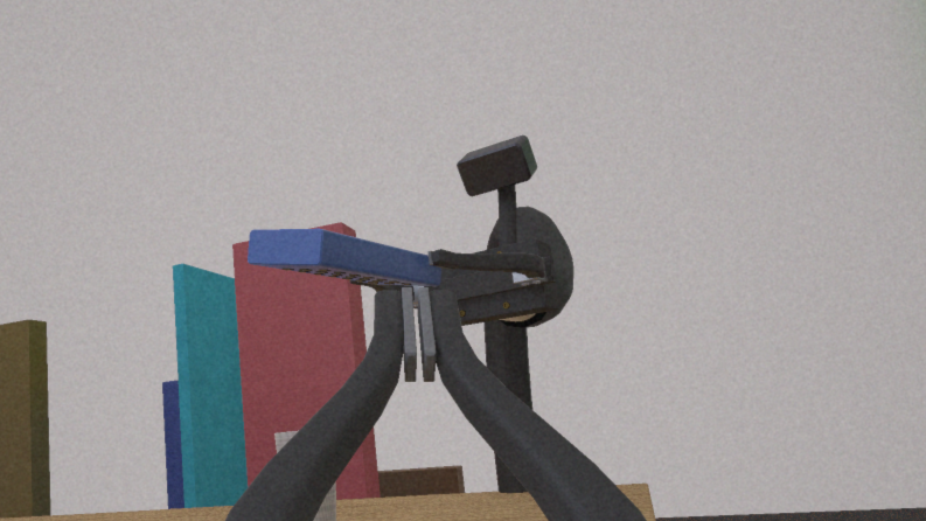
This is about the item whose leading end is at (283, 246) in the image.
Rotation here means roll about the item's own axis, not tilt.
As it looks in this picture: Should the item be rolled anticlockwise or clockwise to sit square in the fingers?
Anticlockwise
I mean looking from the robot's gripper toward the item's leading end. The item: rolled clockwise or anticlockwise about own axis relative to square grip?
Anticlockwise
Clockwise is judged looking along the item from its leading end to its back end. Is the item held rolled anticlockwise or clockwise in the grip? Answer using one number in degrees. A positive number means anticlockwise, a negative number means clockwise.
-13
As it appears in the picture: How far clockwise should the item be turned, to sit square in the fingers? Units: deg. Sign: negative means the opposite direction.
-13
